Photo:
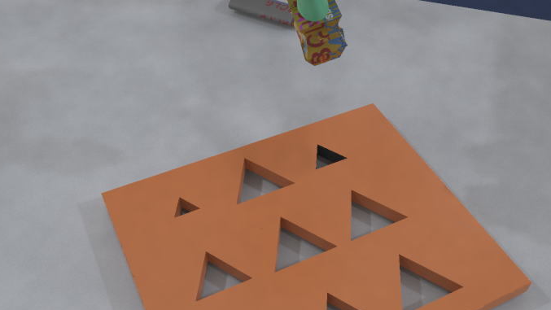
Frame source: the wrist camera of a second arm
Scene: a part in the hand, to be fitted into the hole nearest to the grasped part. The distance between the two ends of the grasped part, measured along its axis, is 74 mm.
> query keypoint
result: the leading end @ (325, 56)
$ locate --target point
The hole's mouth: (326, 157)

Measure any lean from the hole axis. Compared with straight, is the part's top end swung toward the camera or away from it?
The top end is swung toward the camera.

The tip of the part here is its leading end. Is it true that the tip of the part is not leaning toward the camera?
Yes

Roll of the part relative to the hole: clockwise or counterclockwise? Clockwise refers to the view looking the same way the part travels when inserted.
clockwise

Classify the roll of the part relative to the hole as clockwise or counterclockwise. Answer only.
clockwise

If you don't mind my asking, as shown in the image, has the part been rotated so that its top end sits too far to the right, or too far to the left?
Its top end sits 12.7° too far to the left.

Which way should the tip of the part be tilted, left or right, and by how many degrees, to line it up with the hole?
Left, 12.7 degrees

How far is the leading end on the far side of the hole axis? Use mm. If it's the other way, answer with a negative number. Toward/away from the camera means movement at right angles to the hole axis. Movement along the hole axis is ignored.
-7.4

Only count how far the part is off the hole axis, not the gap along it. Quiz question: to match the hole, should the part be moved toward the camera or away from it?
Away from it

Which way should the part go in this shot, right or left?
It should go right.

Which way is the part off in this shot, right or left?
It's off to the left.
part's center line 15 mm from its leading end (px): (317, 26)
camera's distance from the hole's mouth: 27.8 cm

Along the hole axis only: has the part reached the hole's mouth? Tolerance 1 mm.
no
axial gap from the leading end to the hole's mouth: 63.8 mm
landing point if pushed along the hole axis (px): (320, 167)
